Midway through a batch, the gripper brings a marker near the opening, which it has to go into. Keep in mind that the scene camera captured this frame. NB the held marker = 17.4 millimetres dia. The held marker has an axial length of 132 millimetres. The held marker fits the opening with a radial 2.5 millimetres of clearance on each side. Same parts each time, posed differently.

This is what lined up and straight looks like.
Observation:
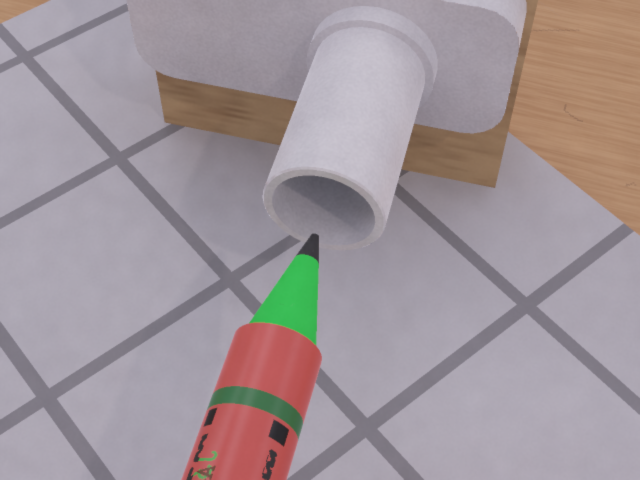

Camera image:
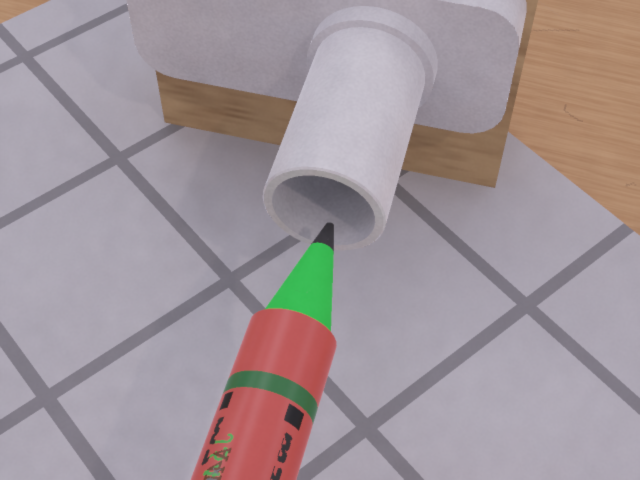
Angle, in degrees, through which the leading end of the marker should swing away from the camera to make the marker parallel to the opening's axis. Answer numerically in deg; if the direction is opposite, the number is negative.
0
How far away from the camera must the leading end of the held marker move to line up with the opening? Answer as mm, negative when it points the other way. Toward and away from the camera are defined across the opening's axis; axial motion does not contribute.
0
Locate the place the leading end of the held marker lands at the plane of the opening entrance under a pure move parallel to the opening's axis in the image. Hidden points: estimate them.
(333,213)
